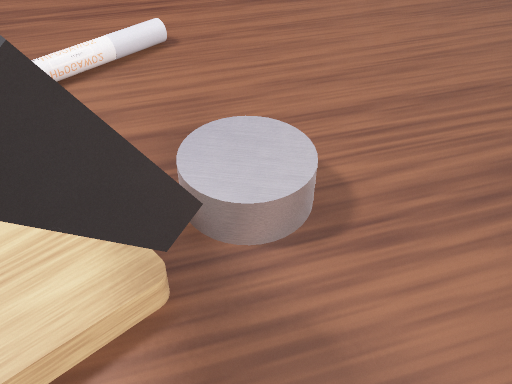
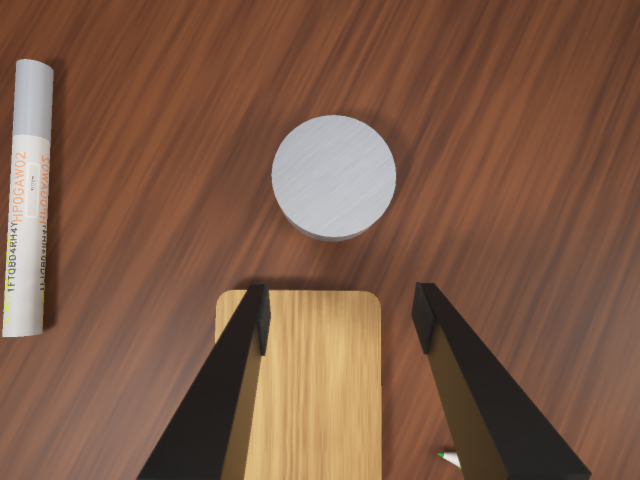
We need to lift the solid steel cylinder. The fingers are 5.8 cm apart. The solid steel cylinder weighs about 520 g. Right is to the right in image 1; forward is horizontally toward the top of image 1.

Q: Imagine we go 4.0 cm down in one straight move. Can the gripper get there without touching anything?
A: No.
